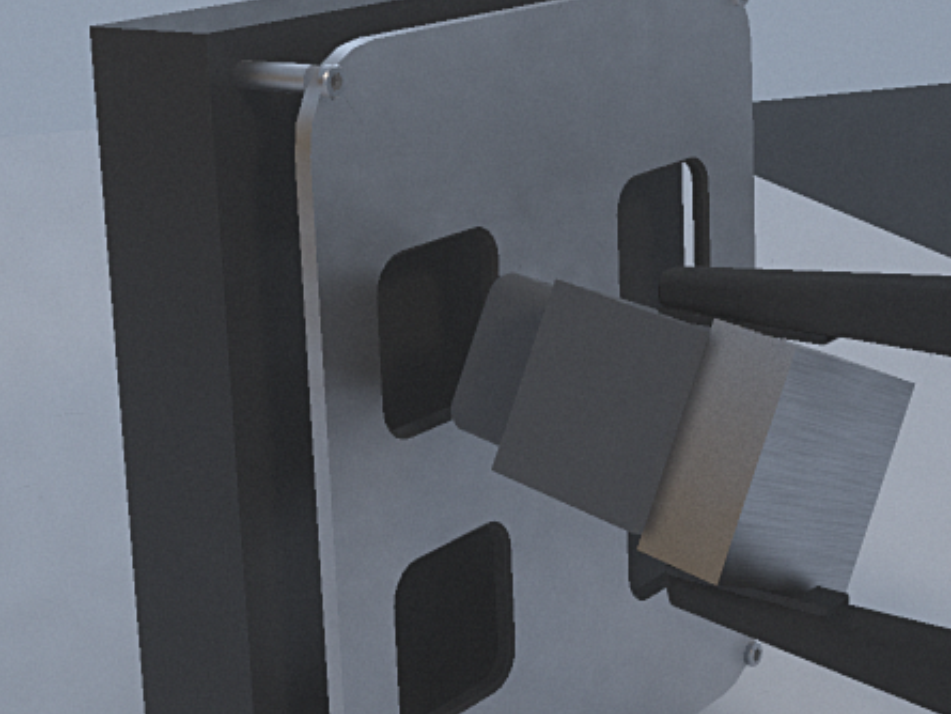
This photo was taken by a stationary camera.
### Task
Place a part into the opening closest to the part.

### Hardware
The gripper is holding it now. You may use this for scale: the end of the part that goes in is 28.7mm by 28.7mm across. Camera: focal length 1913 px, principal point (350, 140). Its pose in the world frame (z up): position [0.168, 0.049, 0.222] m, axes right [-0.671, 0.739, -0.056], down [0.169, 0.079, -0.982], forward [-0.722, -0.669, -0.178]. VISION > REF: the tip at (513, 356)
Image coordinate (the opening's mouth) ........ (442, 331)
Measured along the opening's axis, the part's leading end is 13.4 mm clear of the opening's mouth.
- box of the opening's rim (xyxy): [378, 226, 501, 442]
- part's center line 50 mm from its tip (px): (757, 452)
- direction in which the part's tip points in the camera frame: [-0.73, -0.24, 0.64]
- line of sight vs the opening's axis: 52°
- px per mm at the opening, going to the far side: 3.4
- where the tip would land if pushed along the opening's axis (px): (454, 344)
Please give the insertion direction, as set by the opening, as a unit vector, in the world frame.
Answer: [0.00, -1.00, 0.00]
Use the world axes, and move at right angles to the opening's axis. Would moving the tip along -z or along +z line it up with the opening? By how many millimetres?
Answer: +z, 3.3 mm
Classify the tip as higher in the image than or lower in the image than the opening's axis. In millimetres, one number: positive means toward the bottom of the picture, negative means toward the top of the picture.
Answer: 2.0
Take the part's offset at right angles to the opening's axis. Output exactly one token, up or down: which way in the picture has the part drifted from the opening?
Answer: down
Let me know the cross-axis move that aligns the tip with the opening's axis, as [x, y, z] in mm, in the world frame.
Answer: [3.2, 0.0, 3.3]
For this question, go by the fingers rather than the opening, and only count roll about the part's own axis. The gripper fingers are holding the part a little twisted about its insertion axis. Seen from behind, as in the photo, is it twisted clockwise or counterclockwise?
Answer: Clockwise
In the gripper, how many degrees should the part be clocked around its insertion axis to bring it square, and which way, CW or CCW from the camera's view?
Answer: 23° CCW
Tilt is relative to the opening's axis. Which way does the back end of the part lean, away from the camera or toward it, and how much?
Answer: Away from the camera, 3 degrees.
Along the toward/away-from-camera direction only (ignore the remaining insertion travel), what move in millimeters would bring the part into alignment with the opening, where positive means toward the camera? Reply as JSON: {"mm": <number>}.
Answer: {"mm": 4.2}
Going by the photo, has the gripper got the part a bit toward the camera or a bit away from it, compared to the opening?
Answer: A bit away from the camera, 4.2 mm.
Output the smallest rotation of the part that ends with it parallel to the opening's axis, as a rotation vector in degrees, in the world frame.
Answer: [9, 0, 1]
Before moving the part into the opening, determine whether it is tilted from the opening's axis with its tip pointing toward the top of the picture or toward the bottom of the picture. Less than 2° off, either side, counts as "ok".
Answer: up
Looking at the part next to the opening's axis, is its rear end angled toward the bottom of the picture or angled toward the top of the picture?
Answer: down
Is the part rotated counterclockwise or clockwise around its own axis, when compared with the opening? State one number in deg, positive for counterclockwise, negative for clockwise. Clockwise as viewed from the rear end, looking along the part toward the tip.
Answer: -23
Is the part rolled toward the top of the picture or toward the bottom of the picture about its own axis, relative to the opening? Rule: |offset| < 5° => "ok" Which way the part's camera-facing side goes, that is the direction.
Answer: up
